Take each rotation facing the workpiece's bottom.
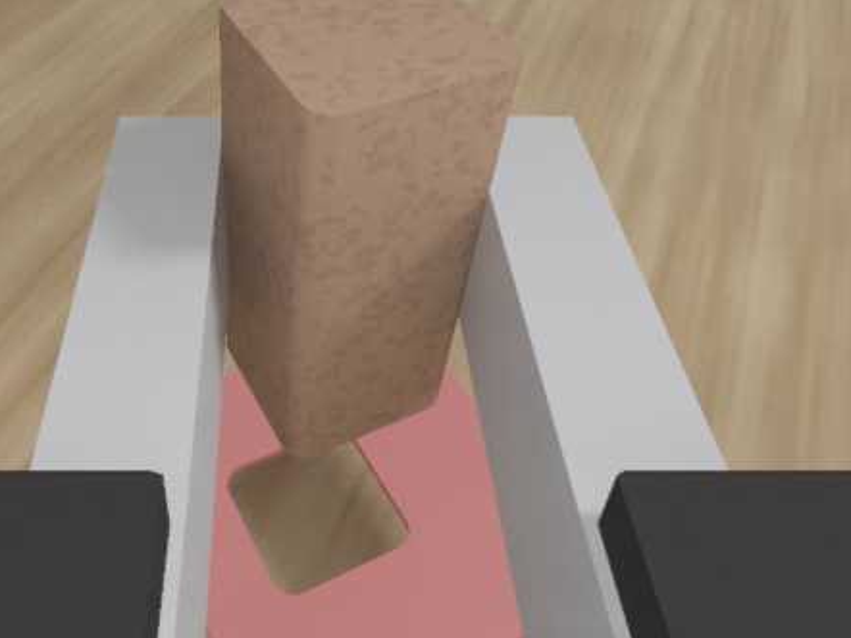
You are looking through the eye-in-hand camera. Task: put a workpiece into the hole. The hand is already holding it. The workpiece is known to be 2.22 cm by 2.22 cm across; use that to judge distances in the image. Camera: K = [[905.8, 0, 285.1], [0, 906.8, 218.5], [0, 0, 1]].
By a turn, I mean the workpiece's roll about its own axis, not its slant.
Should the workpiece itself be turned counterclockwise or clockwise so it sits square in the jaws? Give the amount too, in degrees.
Counterclockwise, 26 deg
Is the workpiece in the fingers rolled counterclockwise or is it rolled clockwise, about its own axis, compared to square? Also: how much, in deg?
Clockwise, 26 deg
